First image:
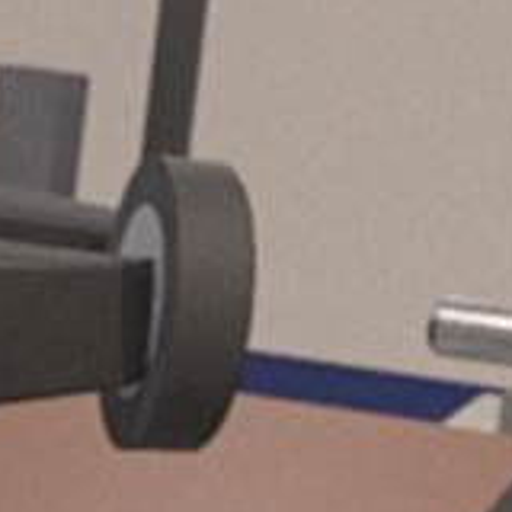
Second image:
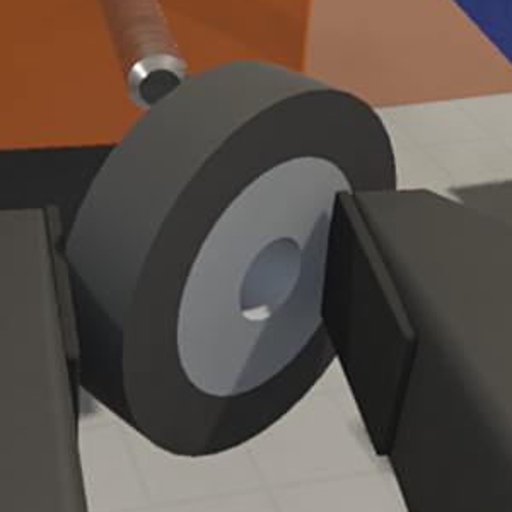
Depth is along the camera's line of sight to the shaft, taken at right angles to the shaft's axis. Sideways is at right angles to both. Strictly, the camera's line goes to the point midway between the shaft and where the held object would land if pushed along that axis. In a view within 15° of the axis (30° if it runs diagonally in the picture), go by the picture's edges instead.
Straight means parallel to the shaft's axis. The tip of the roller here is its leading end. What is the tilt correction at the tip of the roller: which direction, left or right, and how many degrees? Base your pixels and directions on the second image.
Right, 33°

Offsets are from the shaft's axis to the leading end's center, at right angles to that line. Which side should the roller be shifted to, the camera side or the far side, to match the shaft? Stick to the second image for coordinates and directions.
The camera side, 1.7 mm.

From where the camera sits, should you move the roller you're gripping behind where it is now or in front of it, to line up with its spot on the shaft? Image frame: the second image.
In front

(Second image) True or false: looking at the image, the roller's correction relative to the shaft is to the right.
True
